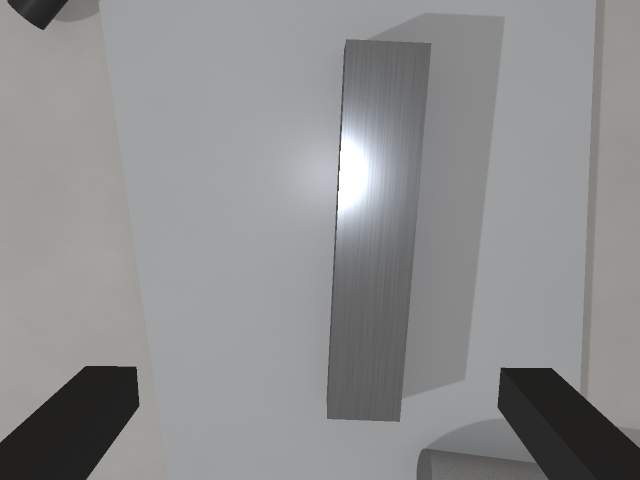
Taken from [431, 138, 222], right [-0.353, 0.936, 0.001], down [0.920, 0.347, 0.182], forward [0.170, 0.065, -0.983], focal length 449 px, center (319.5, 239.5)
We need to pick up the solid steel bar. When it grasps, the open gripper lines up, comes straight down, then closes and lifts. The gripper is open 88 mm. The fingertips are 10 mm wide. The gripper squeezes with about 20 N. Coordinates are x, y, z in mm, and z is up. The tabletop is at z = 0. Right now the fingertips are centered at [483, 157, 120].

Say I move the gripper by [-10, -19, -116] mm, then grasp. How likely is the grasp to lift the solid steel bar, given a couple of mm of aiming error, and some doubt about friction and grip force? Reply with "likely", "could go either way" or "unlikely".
unlikely

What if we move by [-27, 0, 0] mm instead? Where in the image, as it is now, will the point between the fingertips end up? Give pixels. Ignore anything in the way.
[359, 284]

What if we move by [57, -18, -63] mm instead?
[227, 414]

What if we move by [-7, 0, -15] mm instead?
[327, 336]

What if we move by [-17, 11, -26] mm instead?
[373, 306]

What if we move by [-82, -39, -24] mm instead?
[288, 19]

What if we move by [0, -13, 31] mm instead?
[251, 449]

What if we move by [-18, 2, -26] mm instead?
[345, 290]
